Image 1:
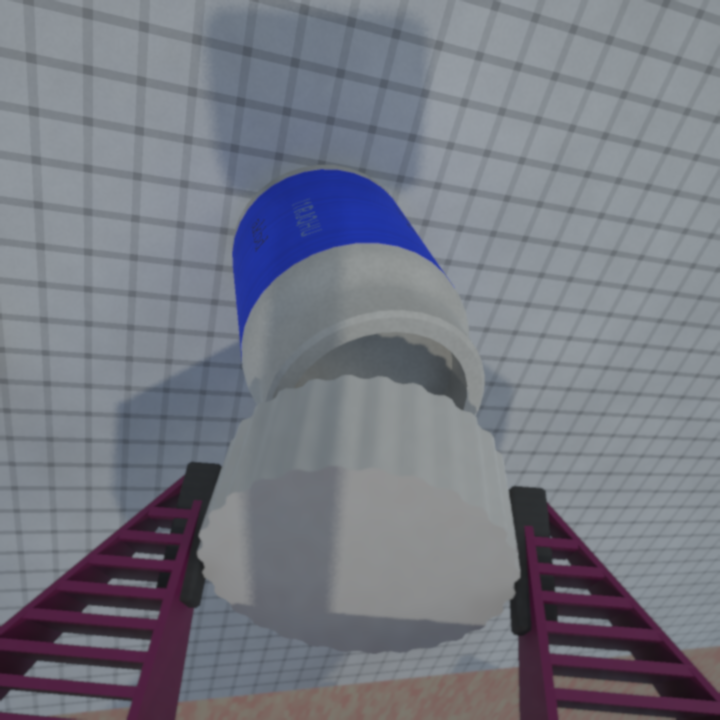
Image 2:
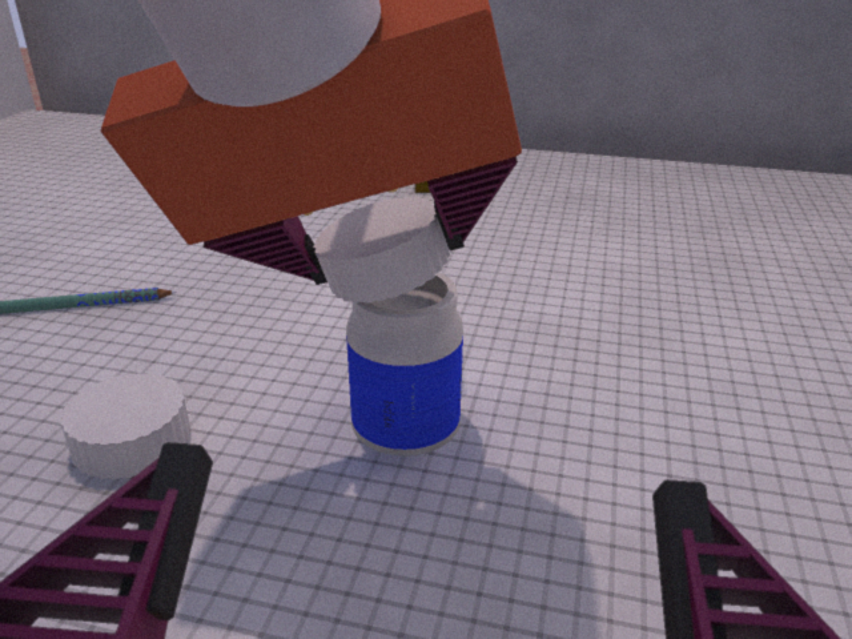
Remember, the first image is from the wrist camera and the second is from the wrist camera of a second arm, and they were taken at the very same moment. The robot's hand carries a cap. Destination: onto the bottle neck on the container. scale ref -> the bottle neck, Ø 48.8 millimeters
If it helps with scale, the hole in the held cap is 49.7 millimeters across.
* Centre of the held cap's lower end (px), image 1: [364, 481]
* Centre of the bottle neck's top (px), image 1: [378, 409]
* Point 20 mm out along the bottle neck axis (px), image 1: [404, 478]
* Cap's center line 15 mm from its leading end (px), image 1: [359, 545]
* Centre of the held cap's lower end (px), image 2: [389, 268]
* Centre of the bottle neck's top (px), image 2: [404, 288]
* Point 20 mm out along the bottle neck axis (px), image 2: [404, 249]
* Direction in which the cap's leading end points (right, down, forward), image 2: [0.28, 0.82, 0.50]
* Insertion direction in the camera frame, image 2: [-0.01, 0.86, 0.51]
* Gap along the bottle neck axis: 14 mm
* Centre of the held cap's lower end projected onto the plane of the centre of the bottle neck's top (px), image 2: [390, 295]
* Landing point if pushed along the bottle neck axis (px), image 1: [351, 434]

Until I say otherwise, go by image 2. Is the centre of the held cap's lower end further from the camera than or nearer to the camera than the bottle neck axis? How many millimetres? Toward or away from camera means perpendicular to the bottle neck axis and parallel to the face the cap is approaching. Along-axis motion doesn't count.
Nearer, 6 mm

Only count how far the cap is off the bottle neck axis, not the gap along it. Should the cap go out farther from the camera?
Yes

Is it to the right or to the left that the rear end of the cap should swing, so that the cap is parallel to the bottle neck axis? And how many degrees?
Right, 16.7 deg

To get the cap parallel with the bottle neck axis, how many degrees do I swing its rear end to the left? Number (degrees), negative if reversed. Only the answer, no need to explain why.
-16.7
